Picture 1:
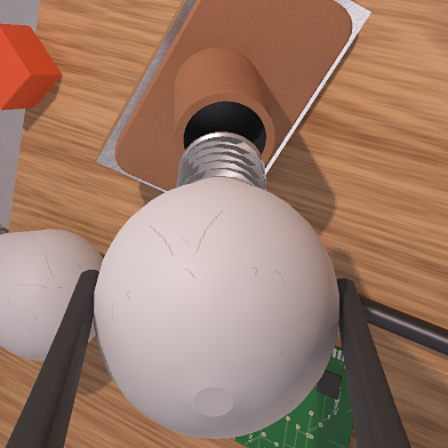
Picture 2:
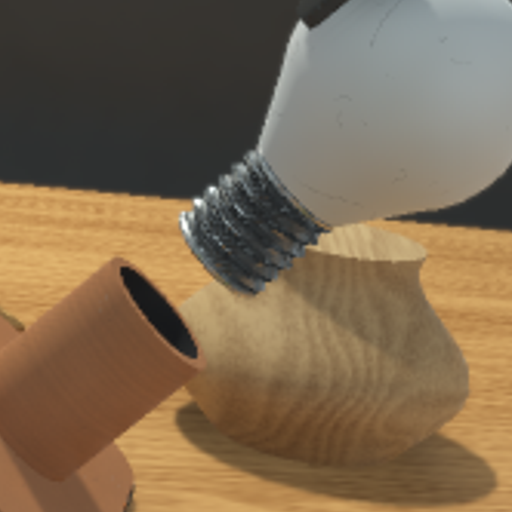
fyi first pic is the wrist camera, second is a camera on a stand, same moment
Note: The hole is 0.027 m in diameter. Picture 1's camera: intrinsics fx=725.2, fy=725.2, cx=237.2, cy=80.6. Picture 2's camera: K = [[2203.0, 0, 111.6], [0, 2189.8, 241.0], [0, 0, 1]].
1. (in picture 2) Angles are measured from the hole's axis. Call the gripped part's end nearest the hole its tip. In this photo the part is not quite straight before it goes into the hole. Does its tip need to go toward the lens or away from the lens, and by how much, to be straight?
Toward the lens, 4.8°
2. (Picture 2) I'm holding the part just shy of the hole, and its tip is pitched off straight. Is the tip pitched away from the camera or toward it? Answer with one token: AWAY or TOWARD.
AWAY
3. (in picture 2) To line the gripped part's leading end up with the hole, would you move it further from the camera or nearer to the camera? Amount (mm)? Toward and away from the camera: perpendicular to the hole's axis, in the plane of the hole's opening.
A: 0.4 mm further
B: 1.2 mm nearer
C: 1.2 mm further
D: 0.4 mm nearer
C
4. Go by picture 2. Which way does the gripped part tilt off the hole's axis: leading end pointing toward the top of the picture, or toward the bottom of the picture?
Down
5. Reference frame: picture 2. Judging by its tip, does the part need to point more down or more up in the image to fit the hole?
up
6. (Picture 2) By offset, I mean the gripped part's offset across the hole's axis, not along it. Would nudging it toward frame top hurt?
Yes
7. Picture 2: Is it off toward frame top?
Yes
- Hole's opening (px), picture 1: [224, 139]
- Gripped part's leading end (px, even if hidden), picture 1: [222, 167]
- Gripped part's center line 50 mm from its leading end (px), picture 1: [218, 277]
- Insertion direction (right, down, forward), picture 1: [-0.08, -0.38, 0.92]
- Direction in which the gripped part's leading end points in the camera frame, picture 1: [0.00, -0.42, 0.91]
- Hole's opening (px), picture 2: [159, 312]
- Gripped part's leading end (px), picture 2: [215, 257]
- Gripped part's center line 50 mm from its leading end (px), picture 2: [380, 111]
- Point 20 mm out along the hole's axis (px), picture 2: [226, 257]
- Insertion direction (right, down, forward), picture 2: [-0.75, 0.62, 0.23]
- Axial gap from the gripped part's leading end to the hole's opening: 18.2 mm
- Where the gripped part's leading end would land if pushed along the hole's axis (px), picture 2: [153, 307]
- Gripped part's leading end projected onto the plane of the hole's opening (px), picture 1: [218, 139]
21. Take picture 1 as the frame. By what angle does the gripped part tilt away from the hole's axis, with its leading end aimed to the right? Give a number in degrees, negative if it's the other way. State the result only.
5.0
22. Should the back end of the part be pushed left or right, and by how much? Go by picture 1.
Right, 5.0°
